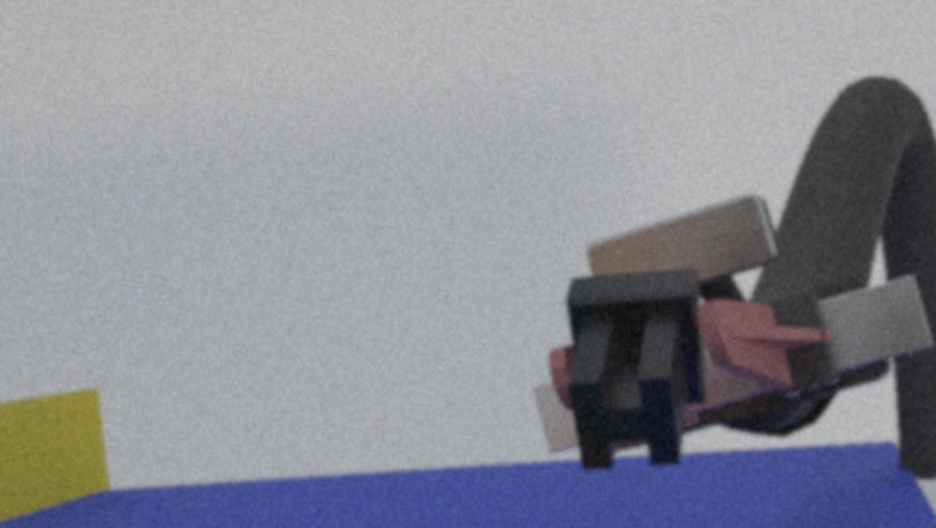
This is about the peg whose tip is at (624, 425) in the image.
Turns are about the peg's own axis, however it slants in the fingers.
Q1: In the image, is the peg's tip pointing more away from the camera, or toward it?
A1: toward
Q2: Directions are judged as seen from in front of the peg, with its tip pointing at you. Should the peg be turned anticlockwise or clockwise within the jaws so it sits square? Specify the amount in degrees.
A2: anticlockwise, 14 degrees
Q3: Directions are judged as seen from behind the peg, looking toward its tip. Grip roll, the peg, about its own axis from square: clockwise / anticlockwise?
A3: anticlockwise
